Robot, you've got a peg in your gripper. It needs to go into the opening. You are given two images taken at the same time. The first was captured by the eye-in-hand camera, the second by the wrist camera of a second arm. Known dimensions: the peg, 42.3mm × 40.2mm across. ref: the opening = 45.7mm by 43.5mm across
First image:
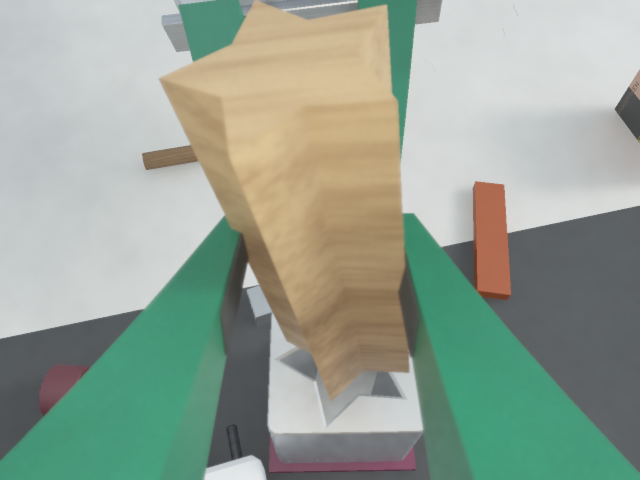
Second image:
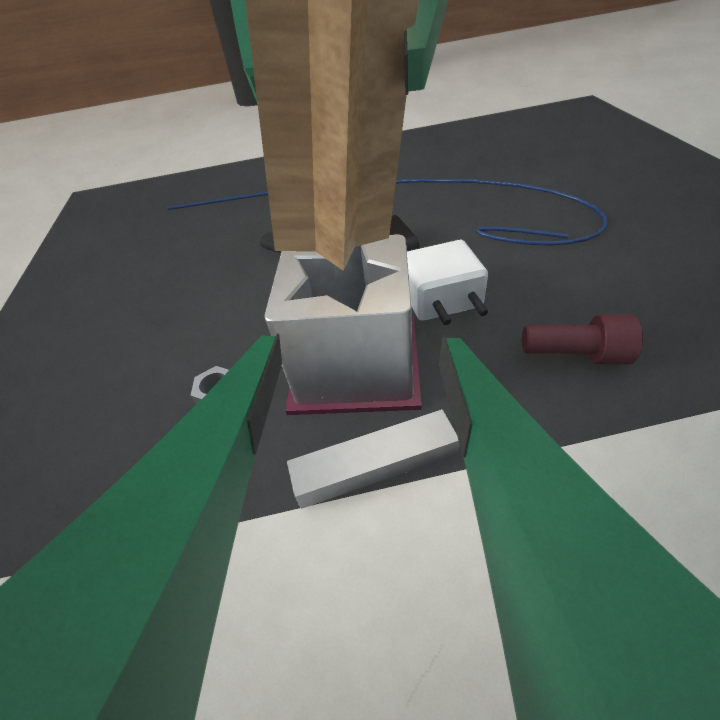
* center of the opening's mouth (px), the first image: (345,358)
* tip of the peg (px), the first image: (351,337)
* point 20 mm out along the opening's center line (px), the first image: (347,336)
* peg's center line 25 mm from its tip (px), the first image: (342,301)
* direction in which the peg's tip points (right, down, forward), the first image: [0.15, 0.58, 0.80]
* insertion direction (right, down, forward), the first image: [-0.01, 0.55, 0.84]
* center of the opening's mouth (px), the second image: (340,273)
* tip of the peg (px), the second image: (329,233)
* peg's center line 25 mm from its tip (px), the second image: (329,167)
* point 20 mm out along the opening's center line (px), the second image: (332,228)
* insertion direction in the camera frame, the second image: [0.11, 0.68, 0.73]
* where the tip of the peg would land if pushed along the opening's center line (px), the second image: (336,274)
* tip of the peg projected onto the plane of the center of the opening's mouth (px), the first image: (348,357)
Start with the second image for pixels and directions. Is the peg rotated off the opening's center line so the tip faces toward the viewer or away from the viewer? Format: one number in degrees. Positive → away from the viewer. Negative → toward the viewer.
4.3
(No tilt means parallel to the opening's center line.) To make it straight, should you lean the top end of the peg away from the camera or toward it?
away
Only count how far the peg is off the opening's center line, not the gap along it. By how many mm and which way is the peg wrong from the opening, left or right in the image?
1.4 mm left
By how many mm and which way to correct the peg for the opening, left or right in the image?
1.4 mm right
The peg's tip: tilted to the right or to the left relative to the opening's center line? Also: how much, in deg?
8.6° left
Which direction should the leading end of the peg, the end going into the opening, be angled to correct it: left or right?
right
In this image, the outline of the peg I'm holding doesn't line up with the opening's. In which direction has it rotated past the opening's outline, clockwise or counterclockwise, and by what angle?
Clockwise, 1.7°.
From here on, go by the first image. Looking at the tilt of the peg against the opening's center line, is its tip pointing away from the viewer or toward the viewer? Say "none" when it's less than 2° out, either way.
none
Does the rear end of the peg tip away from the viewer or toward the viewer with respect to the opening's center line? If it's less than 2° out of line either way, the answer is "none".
none
